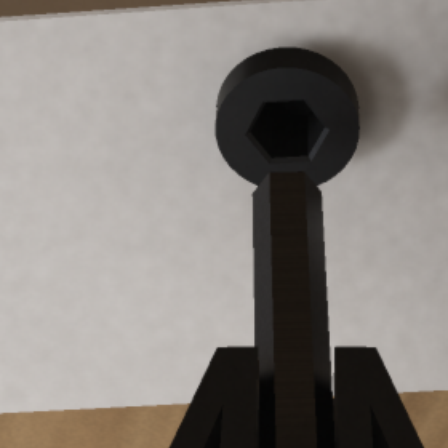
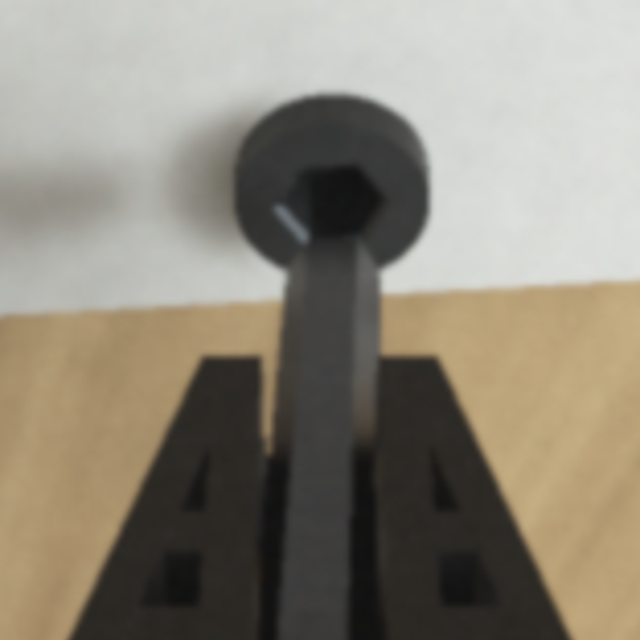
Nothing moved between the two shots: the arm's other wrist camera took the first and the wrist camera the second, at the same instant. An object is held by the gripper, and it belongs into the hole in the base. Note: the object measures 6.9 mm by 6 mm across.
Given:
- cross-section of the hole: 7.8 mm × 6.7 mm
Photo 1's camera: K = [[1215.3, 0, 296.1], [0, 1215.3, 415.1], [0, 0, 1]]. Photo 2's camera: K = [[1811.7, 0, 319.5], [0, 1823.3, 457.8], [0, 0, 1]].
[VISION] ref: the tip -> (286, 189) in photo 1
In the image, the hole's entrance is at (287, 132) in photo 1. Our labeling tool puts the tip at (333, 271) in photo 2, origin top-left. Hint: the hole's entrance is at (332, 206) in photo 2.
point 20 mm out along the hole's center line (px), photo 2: (333, 393)
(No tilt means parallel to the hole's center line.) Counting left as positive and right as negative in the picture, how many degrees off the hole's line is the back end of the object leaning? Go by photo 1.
-2°
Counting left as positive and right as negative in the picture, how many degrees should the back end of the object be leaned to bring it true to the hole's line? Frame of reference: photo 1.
2°
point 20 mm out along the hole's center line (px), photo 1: (286, 255)
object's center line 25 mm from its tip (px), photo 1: (294, 405)
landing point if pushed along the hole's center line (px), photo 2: (332, 196)
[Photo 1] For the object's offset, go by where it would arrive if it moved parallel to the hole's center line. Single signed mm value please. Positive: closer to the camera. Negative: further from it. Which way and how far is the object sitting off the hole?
-0.9
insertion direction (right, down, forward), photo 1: [0.00, -0.73, 0.69]
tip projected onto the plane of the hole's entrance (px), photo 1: (287, 139)
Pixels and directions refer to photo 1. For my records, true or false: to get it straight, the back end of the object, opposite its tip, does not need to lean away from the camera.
True
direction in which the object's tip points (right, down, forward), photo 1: [-0.03, -0.86, 0.51]
